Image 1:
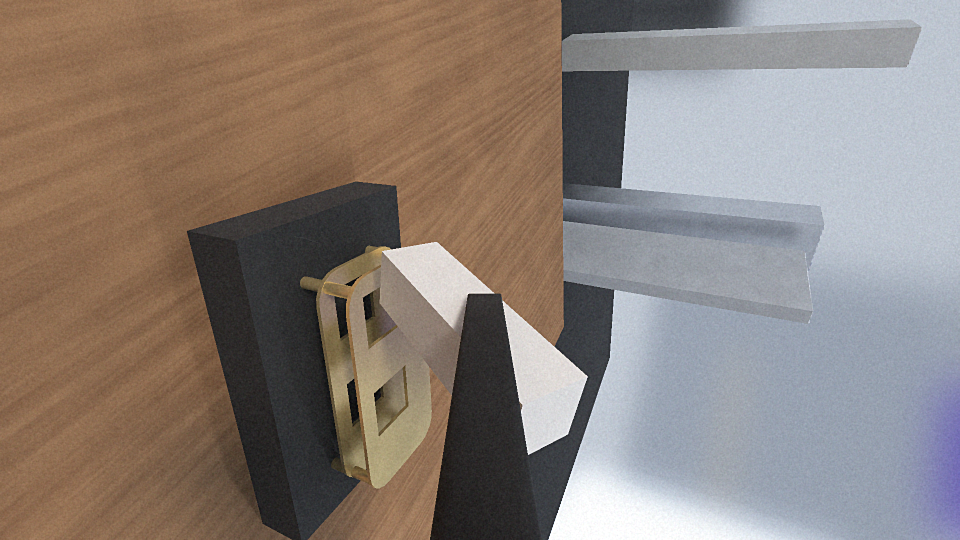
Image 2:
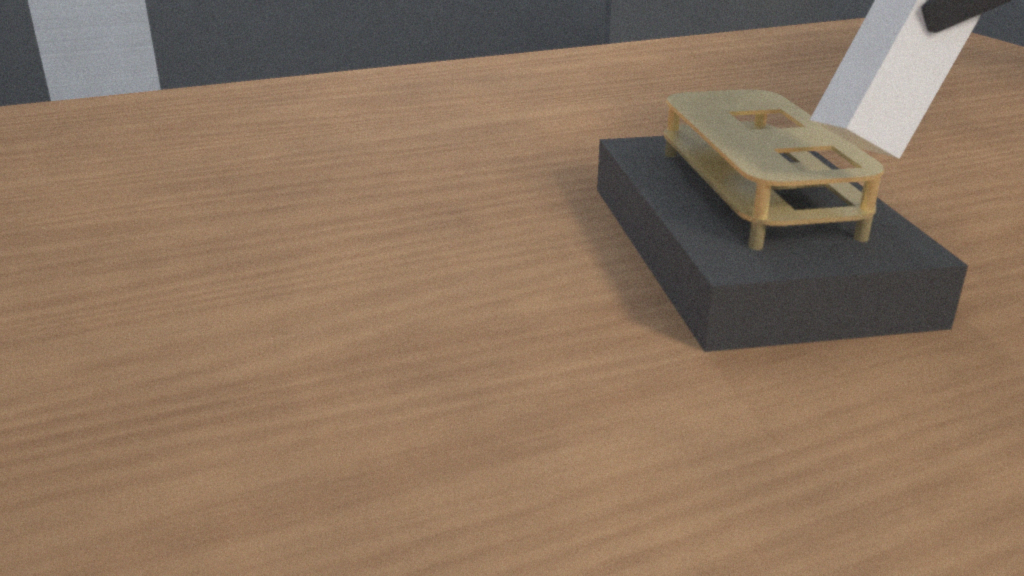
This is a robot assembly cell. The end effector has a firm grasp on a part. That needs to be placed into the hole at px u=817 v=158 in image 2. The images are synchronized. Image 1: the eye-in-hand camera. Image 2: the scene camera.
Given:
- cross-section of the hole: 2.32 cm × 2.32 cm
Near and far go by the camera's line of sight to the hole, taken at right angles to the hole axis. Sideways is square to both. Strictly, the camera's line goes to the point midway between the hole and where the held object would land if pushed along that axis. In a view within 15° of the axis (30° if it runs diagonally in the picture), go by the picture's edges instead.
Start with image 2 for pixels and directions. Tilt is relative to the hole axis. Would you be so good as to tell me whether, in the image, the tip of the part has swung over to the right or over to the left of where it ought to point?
It has swung 19° over to the left.
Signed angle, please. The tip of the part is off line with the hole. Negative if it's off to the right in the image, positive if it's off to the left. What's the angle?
19°
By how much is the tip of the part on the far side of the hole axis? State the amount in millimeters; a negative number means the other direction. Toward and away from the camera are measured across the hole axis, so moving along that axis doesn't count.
-17.5
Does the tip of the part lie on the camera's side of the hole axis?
yes
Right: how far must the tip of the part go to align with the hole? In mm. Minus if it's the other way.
-10.7
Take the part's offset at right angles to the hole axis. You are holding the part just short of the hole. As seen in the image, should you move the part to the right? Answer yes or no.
No
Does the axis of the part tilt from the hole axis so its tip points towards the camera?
yes
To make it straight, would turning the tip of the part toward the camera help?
No
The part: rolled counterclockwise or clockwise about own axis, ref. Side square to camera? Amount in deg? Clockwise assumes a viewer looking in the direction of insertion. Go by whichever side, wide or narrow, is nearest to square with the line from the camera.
counterclockwise, 33 degrees
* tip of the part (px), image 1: (408, 272)
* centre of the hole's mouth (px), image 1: (383, 311)
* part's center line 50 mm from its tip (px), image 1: (480, 350)
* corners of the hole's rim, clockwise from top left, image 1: (362, 297), (397, 275), (401, 323), (368, 349)
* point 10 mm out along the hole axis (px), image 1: (403, 316)
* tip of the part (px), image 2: (853, 138)
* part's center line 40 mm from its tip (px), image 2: (915, 27)
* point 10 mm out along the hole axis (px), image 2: (821, 131)
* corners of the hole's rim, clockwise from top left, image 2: (773, 148), (832, 145), (863, 167), (800, 171)
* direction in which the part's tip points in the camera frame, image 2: [-0.44, 0.88, 0.16]
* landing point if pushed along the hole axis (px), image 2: (846, 178)
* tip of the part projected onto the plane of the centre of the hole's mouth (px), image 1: (378, 266)
